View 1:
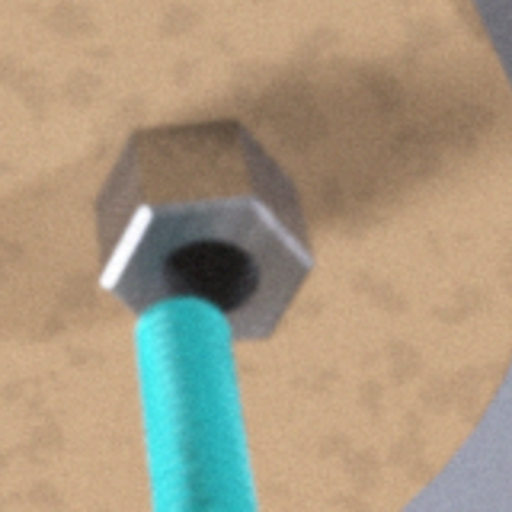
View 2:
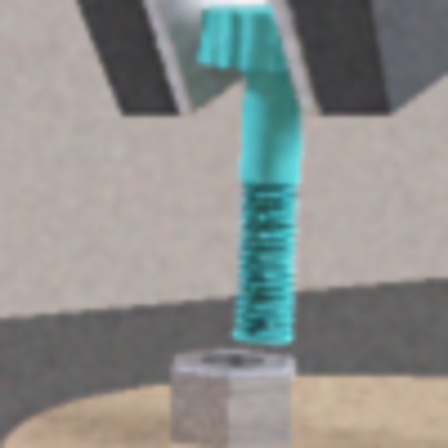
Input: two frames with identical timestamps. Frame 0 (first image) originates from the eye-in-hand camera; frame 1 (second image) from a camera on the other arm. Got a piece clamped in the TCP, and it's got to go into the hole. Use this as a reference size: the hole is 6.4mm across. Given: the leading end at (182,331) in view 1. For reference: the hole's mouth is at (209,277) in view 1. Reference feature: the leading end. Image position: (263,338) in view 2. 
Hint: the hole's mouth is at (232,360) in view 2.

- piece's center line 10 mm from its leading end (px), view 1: (199,464)
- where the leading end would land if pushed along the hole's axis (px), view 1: (178,305)
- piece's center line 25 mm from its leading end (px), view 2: (274,75)
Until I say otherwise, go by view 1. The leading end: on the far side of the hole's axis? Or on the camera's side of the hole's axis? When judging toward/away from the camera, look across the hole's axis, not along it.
far side
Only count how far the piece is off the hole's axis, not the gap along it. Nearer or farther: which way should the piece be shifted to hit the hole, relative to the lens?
Nearer
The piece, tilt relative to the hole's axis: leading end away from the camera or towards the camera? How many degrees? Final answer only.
0 degrees
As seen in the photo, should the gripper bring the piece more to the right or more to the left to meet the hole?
It should bring it more to the right.
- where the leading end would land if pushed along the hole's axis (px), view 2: (262,359)
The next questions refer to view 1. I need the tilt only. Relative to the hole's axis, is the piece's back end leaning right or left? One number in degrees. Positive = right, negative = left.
-1
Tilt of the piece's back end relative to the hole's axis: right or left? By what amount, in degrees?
left, 1 degree
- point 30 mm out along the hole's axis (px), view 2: (239,43)
